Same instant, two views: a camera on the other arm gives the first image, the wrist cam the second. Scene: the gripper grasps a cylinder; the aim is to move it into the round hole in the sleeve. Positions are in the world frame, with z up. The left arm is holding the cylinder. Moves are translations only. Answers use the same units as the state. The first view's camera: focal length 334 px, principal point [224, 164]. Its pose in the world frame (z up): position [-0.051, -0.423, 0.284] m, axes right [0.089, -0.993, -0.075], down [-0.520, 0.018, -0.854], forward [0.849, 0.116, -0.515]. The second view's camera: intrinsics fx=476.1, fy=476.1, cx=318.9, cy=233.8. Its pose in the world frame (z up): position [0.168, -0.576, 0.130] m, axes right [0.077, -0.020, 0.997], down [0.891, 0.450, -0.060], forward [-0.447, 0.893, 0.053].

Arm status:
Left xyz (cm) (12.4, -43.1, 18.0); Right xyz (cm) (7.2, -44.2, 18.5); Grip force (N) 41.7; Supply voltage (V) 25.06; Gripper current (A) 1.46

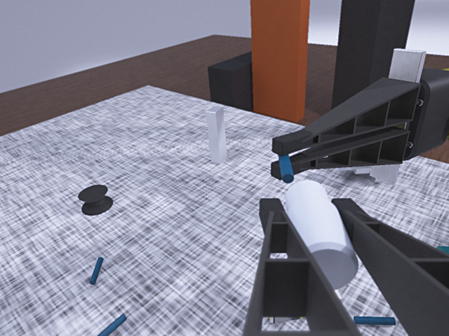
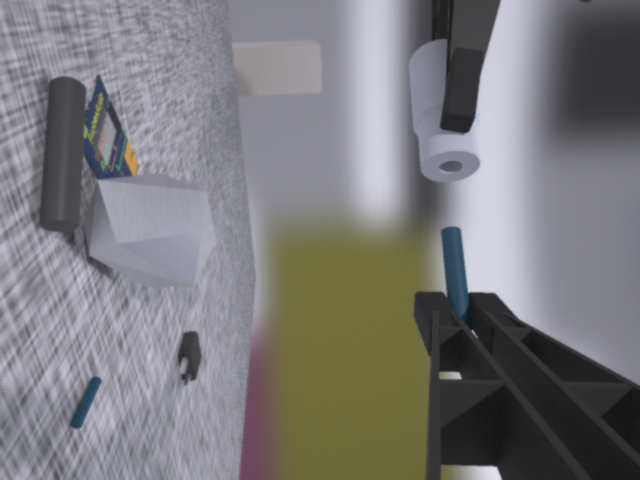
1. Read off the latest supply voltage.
25.06 V
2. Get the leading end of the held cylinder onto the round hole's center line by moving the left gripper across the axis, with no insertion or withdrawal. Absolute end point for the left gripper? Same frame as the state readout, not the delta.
(12.4, -43.7, 18.0)
